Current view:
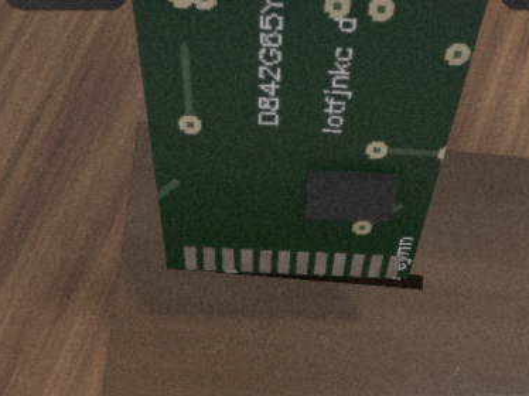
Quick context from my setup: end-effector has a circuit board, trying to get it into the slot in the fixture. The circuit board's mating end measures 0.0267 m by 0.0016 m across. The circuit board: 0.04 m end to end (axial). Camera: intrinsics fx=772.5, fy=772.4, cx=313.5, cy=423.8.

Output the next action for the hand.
Swing the circuit board's top 14 degrees nearer to the camera, pivoting on its bottom. Turn it 3 degrees clockwise, as seen from its top. Move the circuit board 4 mm to the right and 7 mm further from the camera. Then slide it straight in.
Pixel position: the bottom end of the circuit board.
[289, 270]
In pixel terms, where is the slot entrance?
[320, 273]
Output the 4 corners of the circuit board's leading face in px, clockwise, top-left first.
[168, 259], [406, 269], [407, 280], [167, 270]
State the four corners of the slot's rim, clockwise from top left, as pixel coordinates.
[217, 257], [423, 275], [422, 289], [215, 272]
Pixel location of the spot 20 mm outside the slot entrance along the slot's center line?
[336, 191]
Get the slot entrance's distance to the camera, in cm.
10.3 cm
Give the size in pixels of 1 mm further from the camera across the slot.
7.0
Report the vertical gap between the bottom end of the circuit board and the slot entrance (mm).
14 mm
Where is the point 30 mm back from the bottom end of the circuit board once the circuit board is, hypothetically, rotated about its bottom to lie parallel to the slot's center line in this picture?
[307, 90]
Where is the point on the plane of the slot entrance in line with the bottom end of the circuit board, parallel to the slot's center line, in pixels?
[284, 316]
